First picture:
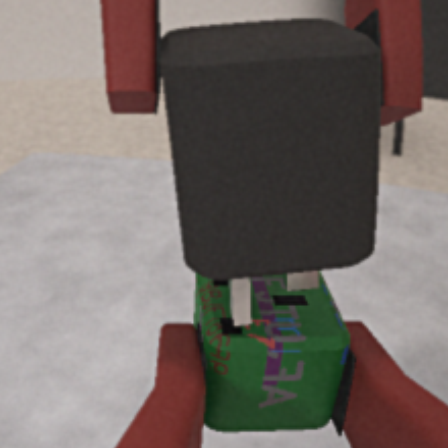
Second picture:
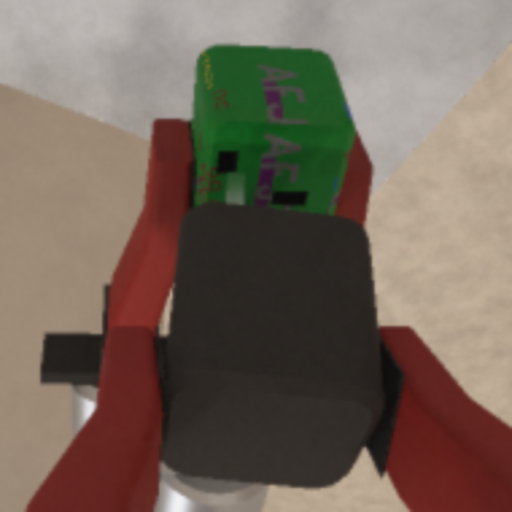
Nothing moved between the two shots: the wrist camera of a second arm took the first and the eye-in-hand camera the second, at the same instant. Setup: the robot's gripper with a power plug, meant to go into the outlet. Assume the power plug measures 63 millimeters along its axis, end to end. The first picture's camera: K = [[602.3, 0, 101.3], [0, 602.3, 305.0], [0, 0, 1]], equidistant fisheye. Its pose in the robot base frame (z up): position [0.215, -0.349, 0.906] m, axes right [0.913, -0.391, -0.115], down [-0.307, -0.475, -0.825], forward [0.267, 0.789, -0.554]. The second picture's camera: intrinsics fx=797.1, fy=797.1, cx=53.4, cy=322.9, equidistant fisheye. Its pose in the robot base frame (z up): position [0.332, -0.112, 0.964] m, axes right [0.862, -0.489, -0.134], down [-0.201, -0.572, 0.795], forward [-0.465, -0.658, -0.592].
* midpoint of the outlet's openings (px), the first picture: (262, 300)
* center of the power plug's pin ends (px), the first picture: (272, 289)
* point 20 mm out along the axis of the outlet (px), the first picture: (269, 230)
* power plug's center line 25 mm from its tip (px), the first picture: (270, 197)
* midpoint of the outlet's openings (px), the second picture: (260, 197)
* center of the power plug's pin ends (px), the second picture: (267, 218)
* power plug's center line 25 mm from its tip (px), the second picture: (267, 295)
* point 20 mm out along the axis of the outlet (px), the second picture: (269, 256)
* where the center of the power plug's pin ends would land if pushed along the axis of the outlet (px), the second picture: (265, 205)
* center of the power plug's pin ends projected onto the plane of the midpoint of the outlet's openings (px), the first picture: (270, 306)
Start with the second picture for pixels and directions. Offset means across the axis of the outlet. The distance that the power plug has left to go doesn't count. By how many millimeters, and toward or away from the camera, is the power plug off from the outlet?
2.9 mm away from the camera.
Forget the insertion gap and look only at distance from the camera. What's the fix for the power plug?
Move it toward the camera.
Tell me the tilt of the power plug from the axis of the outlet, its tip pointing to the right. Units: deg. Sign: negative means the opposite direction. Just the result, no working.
6
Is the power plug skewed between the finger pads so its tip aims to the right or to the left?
right
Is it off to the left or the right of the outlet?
right
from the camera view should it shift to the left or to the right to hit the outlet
to the left
